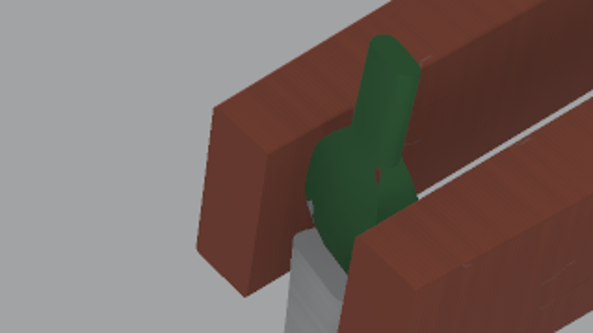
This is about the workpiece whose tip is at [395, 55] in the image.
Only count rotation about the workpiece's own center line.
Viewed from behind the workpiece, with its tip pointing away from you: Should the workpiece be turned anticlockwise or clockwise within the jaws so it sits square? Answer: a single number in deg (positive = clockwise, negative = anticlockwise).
12
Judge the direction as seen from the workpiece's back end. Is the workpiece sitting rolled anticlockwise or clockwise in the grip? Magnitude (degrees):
12 deg anticlockwise
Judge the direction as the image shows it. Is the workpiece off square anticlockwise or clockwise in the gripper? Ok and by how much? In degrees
12 deg clockwise
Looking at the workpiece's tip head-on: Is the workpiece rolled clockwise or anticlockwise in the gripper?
clockwise
